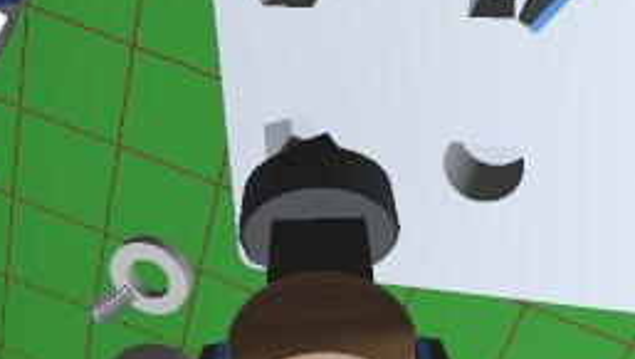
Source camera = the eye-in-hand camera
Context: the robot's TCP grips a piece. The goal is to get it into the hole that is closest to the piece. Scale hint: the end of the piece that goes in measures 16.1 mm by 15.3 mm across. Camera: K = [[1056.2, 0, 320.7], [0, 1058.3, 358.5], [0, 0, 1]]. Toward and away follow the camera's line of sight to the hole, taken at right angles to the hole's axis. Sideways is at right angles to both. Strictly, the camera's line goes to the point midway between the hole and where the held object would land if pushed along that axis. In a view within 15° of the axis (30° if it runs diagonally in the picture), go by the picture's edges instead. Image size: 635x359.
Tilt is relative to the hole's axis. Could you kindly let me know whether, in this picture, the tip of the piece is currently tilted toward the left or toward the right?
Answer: The tip is tilted toward the left.
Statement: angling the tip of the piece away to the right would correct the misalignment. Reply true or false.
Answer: true
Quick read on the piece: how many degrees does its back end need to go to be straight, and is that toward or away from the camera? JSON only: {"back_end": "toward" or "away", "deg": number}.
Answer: {"back_end": "away", "deg": 16}
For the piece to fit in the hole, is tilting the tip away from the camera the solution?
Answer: No
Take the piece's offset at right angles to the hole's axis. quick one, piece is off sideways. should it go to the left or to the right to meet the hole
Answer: to the left
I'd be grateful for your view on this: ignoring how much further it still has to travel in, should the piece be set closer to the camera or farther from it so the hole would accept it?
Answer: farther
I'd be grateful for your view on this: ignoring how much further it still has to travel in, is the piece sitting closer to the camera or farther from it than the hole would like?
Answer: closer
